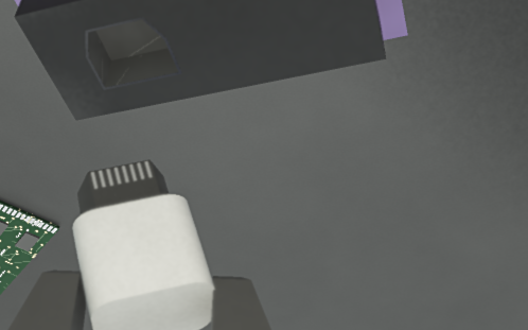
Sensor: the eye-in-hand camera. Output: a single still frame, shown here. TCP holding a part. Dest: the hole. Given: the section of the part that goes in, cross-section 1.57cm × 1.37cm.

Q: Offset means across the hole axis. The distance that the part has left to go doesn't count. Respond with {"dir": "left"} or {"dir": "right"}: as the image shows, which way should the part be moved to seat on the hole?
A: {"dir": "left"}
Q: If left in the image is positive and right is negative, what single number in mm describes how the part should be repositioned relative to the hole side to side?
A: +3.5 mm
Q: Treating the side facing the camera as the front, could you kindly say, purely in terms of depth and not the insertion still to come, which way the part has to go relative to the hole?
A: Toward the front
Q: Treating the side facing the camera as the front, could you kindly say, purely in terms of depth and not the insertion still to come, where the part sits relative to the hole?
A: Behind it
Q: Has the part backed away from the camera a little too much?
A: Yes
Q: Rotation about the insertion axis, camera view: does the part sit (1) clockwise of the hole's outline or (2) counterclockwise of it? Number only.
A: 1
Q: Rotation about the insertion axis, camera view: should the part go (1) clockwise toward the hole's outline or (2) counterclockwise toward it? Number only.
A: 2
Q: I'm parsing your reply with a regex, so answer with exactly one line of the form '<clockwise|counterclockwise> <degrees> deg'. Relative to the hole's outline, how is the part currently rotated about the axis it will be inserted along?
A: clockwise 19.2 deg
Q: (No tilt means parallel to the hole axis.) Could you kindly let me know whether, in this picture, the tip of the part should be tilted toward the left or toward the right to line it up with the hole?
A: The tip should be tilted toward the right.
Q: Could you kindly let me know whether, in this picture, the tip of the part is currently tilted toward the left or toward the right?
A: The tip is tilted toward the left.
